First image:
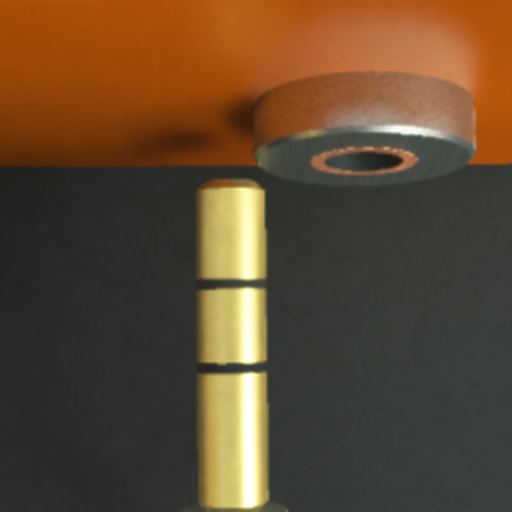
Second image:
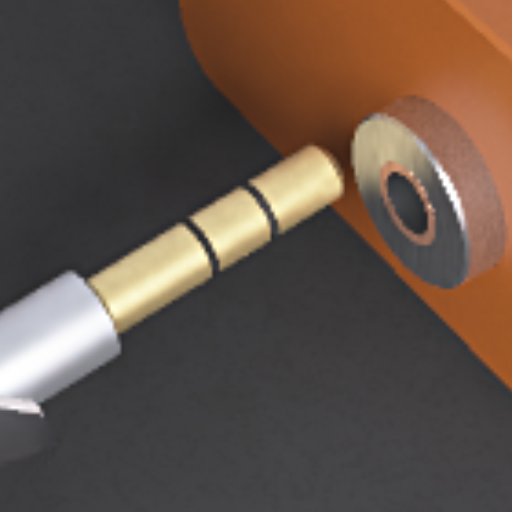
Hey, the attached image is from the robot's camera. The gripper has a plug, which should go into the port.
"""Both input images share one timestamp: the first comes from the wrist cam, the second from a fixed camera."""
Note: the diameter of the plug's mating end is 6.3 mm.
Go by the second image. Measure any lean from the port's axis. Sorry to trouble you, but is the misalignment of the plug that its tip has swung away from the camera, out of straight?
No

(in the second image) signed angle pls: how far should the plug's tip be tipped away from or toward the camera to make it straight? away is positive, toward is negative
+5°

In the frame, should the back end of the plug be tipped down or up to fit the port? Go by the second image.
up

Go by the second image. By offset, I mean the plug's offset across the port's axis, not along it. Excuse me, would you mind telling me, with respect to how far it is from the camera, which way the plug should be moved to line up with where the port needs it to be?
Nearer the camera

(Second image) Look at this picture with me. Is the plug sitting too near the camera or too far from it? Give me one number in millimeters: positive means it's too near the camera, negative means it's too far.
-11 mm

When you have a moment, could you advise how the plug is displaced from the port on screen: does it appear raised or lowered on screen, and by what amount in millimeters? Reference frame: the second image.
Raised, 7 mm

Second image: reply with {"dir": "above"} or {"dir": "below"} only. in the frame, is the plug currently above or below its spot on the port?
{"dir": "above"}

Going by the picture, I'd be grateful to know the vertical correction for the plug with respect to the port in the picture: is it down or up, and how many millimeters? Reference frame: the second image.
Down, 7 mm
